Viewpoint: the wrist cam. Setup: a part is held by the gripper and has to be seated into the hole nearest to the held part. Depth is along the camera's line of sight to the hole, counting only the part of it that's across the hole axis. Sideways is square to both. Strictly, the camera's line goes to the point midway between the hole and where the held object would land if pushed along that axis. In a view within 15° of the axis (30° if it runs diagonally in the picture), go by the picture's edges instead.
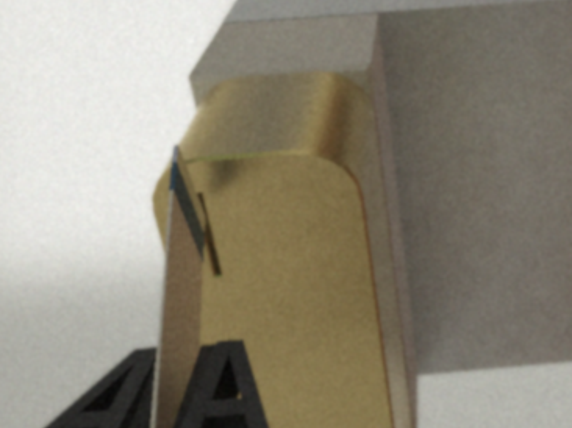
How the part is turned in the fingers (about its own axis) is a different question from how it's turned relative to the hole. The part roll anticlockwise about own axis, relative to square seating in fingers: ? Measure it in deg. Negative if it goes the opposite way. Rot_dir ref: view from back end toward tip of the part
-1

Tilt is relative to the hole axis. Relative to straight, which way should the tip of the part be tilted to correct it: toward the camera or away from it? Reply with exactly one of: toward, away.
away

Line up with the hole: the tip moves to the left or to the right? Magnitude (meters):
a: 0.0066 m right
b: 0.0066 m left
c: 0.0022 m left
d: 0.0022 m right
a

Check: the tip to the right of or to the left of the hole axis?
Left

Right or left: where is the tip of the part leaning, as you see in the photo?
left

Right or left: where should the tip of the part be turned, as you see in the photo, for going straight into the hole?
right

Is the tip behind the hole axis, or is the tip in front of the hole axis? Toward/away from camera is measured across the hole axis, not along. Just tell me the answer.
In front

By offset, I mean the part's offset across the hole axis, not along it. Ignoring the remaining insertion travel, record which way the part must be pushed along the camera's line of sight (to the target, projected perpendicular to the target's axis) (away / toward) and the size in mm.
Away, 14.1 mm
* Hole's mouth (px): (208, 236)
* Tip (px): (189, 182)
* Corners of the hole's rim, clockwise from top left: (194, 194), (201, 193), (221, 276), (214, 276)
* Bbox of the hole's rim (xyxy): [194, 193, 221, 276]
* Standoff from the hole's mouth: 0.0057 m
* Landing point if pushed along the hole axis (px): (198, 163)
